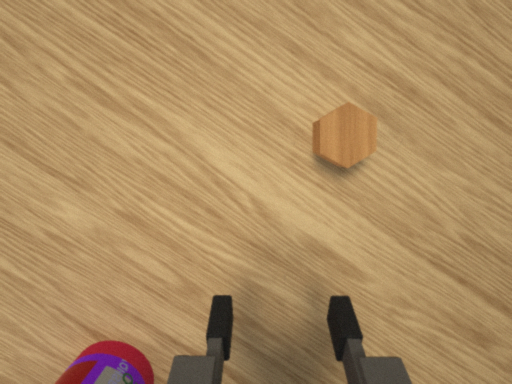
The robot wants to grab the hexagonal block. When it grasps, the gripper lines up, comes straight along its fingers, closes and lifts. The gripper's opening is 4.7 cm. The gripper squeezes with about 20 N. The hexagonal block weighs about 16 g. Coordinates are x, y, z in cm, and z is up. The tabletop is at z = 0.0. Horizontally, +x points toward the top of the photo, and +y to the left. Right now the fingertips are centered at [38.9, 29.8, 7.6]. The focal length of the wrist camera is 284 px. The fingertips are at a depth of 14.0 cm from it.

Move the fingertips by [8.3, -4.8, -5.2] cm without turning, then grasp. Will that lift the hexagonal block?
Yes
